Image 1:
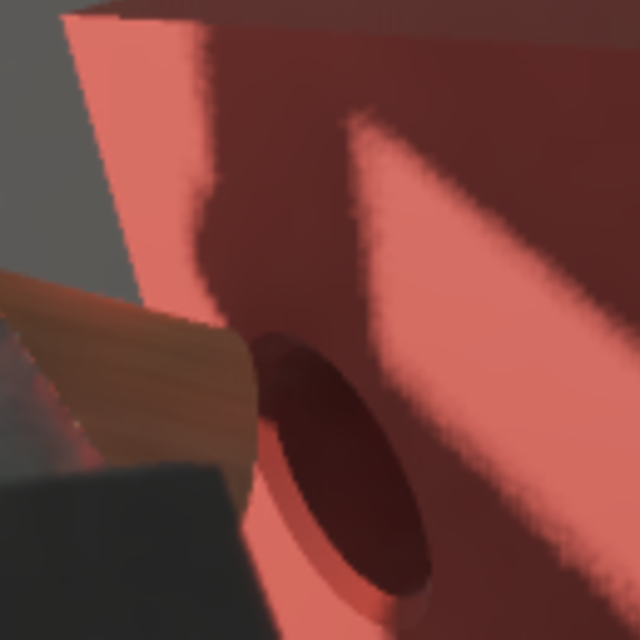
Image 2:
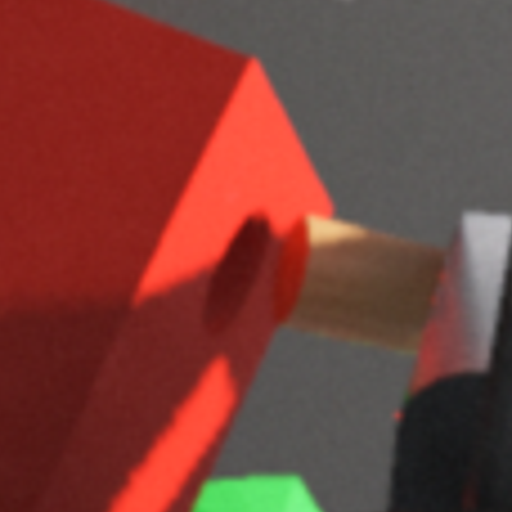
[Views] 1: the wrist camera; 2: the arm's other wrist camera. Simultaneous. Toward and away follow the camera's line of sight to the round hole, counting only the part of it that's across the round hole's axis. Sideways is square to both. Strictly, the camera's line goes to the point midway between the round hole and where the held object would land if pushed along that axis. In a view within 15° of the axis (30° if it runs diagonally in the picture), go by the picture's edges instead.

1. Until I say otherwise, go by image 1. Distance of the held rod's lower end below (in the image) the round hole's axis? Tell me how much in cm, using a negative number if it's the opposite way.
-0.3

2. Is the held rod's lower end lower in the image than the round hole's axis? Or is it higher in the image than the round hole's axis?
higher

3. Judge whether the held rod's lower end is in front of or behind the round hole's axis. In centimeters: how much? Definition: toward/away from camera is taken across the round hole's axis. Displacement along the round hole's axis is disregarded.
behind, 0.1 cm

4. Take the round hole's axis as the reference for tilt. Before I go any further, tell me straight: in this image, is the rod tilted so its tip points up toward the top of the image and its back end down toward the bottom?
No

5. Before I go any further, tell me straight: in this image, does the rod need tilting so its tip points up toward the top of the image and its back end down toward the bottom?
Yes
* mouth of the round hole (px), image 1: [330, 477]
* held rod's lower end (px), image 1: [216, 447]
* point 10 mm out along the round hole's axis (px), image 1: [126, 556]
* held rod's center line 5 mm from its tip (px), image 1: [101, 416]
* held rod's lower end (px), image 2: [290, 269]
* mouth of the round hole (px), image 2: [237, 273]
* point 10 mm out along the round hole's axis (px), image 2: [346, 319]
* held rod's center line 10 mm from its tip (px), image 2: [399, 295]
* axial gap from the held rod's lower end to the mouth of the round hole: 0.4 cm
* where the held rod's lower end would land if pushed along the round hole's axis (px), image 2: [253, 254]
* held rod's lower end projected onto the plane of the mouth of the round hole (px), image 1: [285, 421]

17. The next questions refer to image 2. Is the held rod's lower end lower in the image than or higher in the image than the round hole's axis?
higher

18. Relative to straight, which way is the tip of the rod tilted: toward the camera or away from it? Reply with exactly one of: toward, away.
toward
